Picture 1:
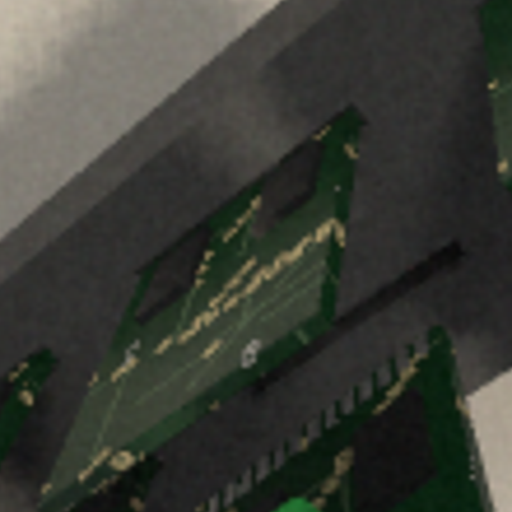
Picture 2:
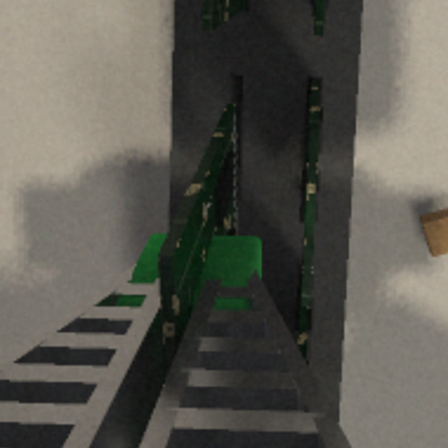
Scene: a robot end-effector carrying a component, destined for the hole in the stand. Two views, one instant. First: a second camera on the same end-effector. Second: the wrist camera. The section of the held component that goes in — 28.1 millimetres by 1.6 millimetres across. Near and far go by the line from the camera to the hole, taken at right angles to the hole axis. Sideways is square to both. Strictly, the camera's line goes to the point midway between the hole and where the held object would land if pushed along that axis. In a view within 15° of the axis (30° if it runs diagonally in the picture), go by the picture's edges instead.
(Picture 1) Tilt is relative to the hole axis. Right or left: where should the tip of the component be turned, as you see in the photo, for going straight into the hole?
right
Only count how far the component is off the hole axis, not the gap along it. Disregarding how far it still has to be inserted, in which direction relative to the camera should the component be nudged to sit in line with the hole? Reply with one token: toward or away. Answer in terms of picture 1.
away
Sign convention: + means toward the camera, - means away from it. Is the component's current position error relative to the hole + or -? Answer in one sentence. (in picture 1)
The error is +.
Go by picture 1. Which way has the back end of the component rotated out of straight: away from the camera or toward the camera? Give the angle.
Toward the camera, 4°
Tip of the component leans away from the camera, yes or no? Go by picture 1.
Yes
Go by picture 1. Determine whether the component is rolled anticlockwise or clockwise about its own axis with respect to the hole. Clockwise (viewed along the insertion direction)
Anticlockwise
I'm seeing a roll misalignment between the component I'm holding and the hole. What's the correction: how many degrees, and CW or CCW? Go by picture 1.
2° CW
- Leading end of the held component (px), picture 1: (319, 423)
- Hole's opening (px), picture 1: (348, 324)
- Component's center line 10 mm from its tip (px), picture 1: (320, 480)
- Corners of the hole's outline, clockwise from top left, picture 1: (241, 388), (454, 241), (465, 255), (253, 400)
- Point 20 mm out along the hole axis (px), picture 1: (336, 424)
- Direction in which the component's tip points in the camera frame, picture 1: [0.01, -0.51, 0.86]
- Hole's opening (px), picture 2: (236, 138)
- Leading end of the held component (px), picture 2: (232, 175)
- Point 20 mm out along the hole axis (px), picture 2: (222, 168)
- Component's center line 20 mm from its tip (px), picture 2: (214, 233)
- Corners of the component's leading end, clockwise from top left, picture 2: (227, 103), (236, 103), (238, 244), (229, 244)
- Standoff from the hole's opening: 23.1 mm
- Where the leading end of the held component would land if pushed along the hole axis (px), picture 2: (246, 139)
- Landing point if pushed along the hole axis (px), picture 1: (335, 308)
